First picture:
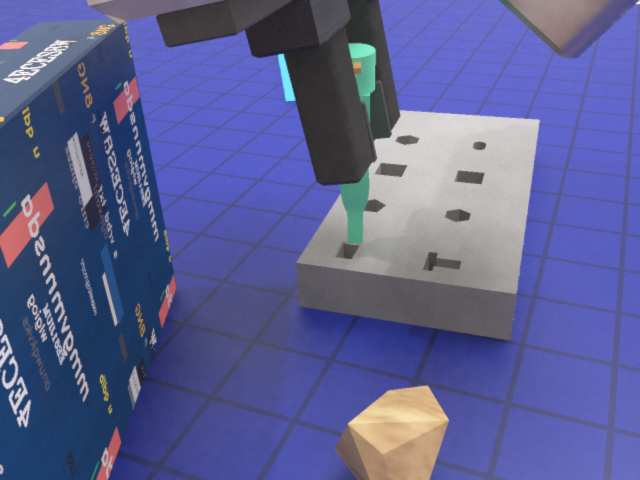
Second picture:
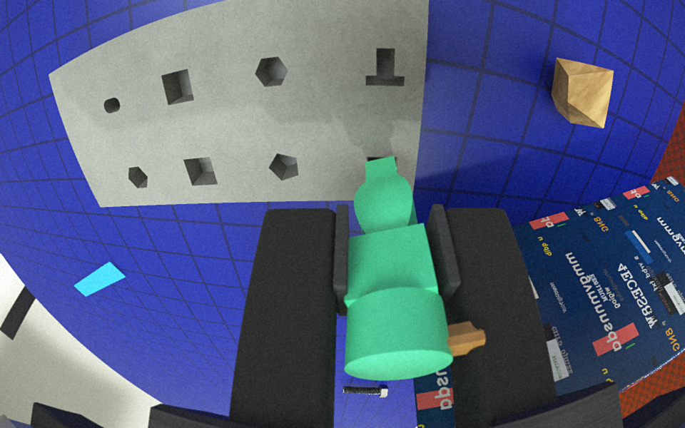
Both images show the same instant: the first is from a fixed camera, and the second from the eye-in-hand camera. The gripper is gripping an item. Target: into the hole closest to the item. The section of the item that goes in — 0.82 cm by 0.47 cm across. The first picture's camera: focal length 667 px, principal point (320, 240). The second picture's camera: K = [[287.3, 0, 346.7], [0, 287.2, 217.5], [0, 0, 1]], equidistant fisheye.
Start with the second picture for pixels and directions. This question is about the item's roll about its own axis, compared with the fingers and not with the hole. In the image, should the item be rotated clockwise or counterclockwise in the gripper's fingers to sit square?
clockwise

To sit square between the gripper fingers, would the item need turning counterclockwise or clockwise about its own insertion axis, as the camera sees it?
Clockwise

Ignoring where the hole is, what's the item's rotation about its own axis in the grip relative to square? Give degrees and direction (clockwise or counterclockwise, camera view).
15° counterclockwise

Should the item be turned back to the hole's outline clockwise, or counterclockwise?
clockwise

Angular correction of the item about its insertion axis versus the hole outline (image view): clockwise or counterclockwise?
clockwise

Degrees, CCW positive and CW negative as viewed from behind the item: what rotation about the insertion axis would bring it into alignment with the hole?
-15°

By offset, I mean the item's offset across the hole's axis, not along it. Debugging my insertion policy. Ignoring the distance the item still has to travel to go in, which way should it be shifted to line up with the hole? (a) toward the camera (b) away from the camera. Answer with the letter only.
b

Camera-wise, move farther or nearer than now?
Farther

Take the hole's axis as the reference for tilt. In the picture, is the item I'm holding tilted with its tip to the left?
No

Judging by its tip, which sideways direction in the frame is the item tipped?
Right
